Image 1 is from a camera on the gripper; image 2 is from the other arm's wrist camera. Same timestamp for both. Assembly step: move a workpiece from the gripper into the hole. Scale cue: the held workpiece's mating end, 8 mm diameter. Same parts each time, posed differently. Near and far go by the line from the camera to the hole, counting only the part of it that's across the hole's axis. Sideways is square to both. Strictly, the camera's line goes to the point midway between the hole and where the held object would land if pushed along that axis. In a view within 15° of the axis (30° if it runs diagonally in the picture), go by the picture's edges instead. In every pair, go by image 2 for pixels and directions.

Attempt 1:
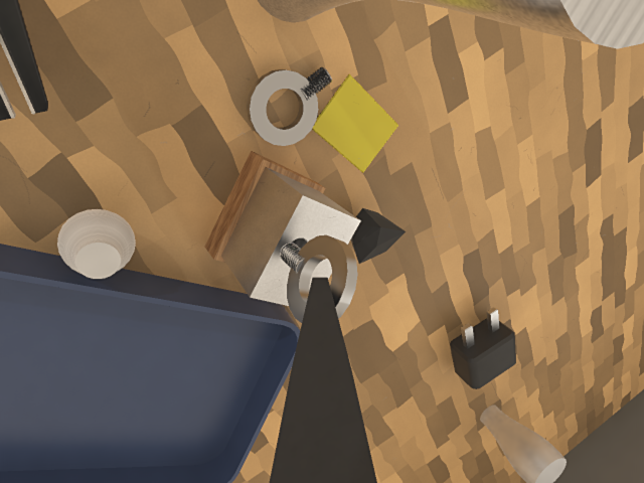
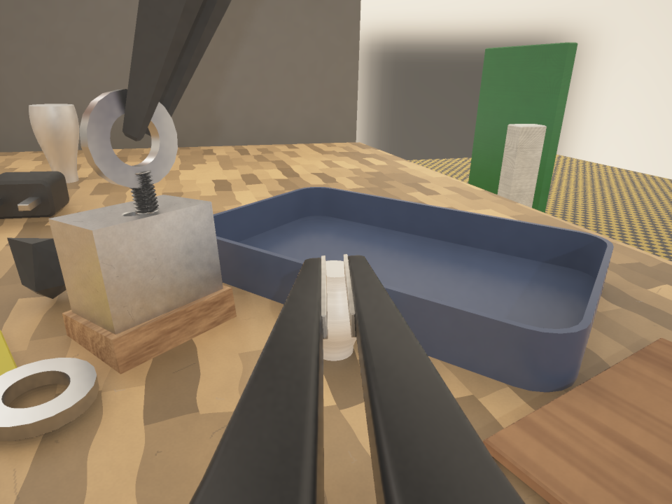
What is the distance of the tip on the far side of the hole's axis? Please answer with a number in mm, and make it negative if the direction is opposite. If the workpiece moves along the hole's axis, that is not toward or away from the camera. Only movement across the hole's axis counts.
-2

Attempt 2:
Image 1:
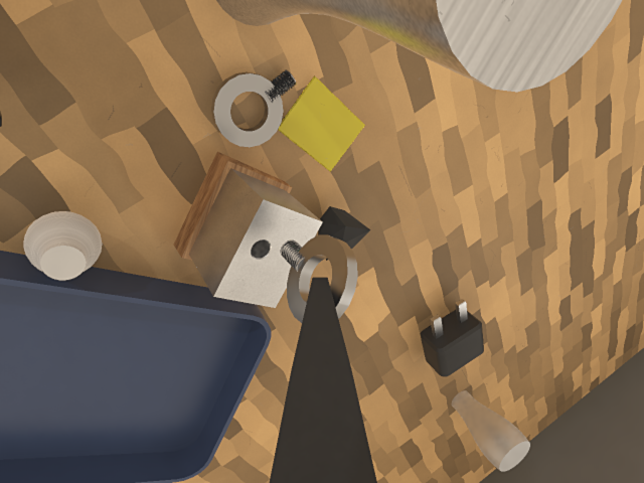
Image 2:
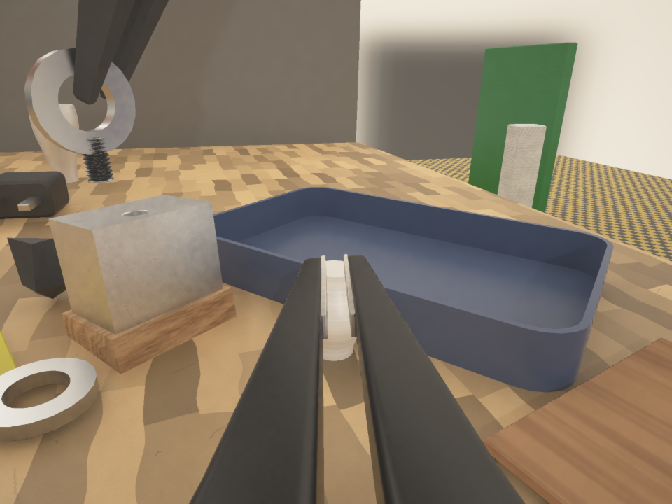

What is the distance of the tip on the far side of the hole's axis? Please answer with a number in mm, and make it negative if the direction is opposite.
-1

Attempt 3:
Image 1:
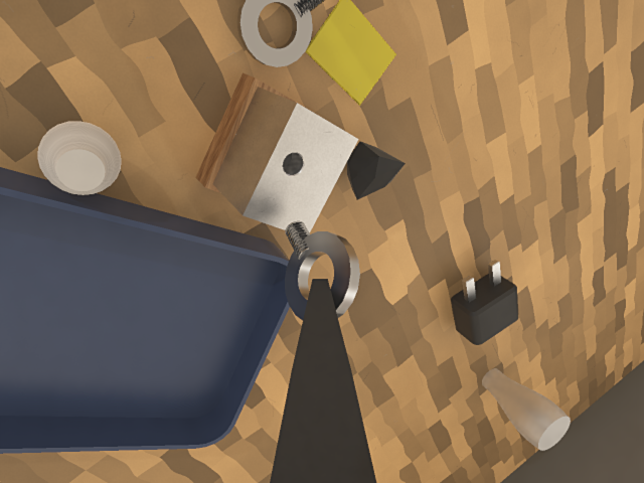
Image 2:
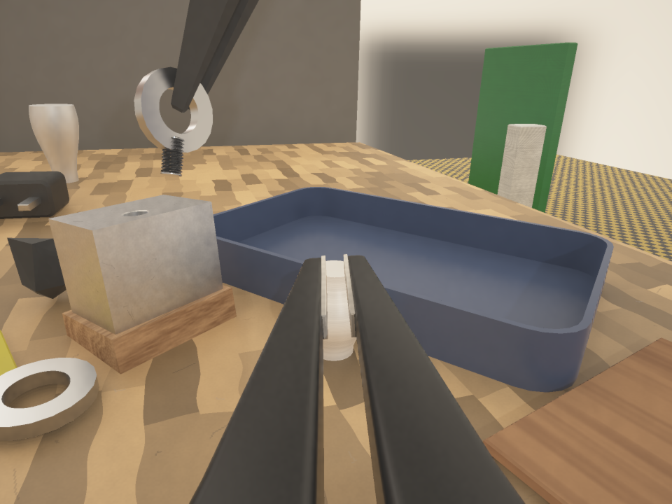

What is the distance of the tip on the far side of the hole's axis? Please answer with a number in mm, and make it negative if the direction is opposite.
16
